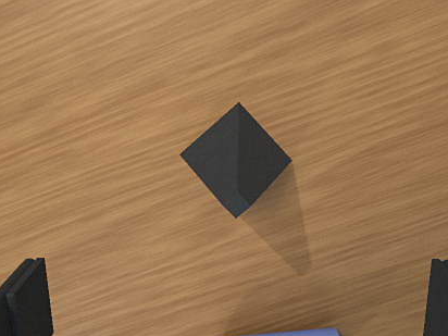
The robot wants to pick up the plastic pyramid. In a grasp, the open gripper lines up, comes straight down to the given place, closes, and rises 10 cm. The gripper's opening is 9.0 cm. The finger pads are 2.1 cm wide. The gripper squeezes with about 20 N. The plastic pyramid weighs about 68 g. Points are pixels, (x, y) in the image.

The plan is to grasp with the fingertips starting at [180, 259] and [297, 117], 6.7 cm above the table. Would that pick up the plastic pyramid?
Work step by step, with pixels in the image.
Way in: clear.
The fingers overlap it by 0.4 cm from their tips.
Width at the pads: 1.3 cm
Once gripped, the pads press on it about 15° from head-on.
Weight: about 68 g
Center of mass: [235, 169], 0.0 cm horizontally from the middle of where it's gripped
The pads can hold that.
Answer: Yes
